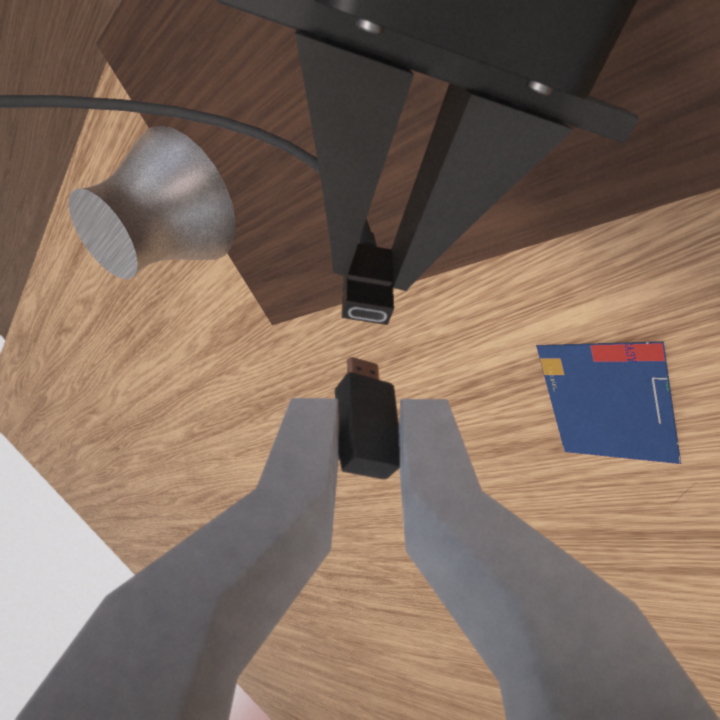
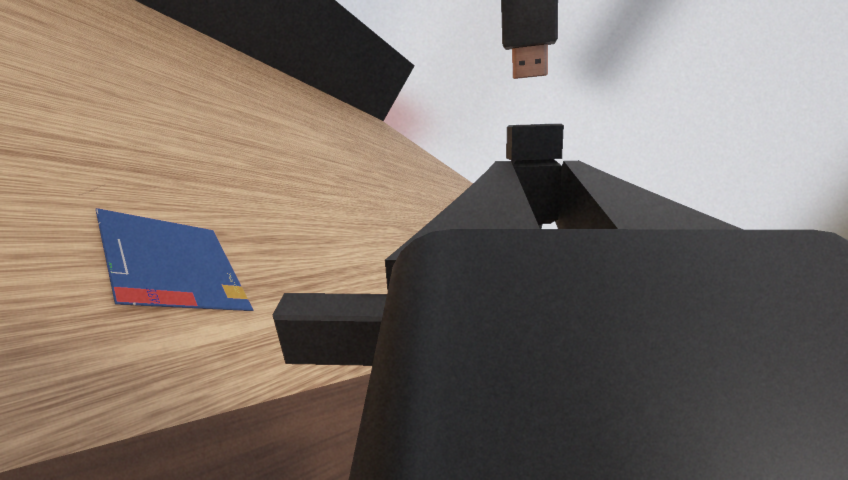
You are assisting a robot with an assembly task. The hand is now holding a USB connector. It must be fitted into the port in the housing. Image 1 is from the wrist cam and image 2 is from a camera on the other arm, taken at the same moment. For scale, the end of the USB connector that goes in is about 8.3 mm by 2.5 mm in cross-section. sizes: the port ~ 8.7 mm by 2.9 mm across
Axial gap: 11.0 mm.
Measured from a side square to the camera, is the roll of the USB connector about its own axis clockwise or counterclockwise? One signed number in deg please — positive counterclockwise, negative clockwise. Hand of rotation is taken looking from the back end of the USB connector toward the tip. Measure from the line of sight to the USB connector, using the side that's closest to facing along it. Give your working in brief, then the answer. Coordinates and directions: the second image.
Across its tip, its midline runs from [512, 79] to [547, 75]
Square to the camera, that would run from [512, 79] to [547, 75]
So it's rolled about 0°
=> 0
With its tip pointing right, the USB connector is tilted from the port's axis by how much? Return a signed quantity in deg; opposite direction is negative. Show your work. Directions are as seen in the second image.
Tip at [530, 77]
10 mm back along its center line: [529, 31]
If it were straight, that would be at [531, 32]
The difference has a component of 1.9 px left
At about 4.4 px/mm, that's 1.9 / 4.4 = 0.4 mm
Its back end leans asin(0.4 / 10) = 2° that way, so its tip points right
=> 2
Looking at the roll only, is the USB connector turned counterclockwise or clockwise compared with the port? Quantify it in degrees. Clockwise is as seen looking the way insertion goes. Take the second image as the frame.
Clockwise, 15°
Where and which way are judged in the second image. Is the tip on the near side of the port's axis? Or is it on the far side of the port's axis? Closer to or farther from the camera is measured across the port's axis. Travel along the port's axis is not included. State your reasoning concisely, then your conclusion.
The second image: tip at [530, 77], port at [534, 124]
The first image: tip at [362, 362], port at [367, 314]
Let g be the gap along the axis, d the offset away from the second image's camera, and s the offset to the right in the second image
s ≈ -1.3 mm
In the second image it looks 11.0 mm out along the axis: 1.0 g + 0.01 d = 11.0
In the first image it looks 11.5 mm out along the axis: 0.73 g + 0.6 d - 0.32 s = 11.5
Solving: g = 10.9 mm, d = 5.2 mm
=> Far side
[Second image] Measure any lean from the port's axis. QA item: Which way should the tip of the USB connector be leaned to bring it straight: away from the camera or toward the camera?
The tip should be leaned 3° toward the camera.
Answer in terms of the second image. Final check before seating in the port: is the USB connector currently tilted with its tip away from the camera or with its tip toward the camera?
It is tilted with its tip 3° away from the camera.
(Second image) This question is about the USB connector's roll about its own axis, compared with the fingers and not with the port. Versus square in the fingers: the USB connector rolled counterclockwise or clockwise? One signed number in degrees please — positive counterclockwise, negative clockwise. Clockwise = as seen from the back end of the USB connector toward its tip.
-28
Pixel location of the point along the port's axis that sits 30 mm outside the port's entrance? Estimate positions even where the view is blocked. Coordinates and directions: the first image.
[367, 419]
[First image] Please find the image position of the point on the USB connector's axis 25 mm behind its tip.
[369, 454]
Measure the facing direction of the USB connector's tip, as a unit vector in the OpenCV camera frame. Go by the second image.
[0.09, 0.95, 0.30]
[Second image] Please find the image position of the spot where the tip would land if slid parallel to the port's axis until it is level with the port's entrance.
[528, 124]
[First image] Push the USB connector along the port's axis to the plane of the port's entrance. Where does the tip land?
[362, 328]
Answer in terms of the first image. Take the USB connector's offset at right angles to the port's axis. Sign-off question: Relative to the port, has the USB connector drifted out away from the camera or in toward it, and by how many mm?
Out away from the camera, 5.1 mm
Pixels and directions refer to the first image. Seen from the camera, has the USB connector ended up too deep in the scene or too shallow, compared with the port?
Too deep
